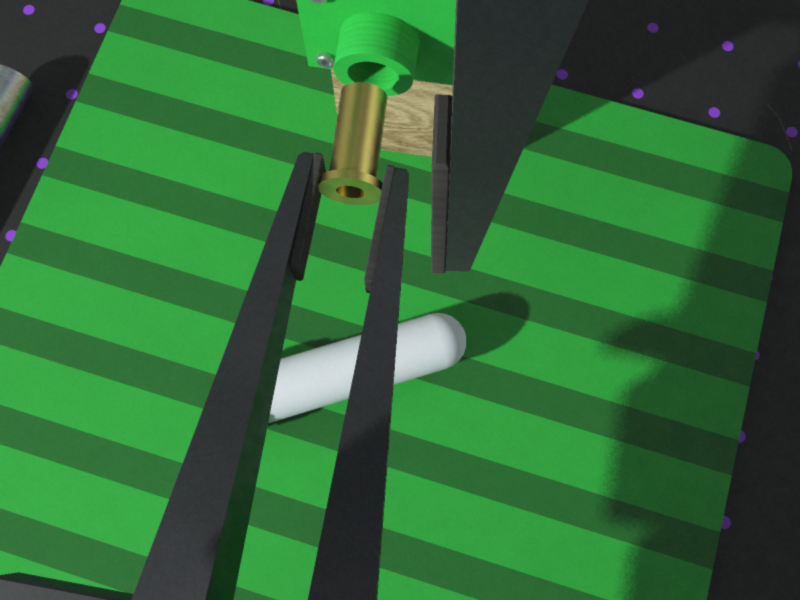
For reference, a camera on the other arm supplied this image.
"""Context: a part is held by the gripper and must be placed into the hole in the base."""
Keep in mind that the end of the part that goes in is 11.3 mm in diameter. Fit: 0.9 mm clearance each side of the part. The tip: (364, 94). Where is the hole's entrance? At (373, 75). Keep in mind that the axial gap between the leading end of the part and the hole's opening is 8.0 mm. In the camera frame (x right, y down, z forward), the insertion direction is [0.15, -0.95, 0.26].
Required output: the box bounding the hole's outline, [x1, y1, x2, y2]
[347, 61, 398, 89]
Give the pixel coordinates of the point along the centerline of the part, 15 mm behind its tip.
(356, 151)
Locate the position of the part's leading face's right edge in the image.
(387, 98)
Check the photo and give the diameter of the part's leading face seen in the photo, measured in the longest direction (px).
47
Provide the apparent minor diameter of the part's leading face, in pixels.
24
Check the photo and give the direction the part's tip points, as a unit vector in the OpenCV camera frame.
[0.11, -0.95, 0.28]
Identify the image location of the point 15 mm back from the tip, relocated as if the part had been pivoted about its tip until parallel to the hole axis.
(354, 151)
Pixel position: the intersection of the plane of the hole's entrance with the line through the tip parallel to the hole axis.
(369, 65)
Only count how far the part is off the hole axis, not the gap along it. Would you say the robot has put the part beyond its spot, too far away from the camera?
No
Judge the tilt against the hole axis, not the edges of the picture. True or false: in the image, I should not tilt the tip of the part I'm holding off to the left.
True
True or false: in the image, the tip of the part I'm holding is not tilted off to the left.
False
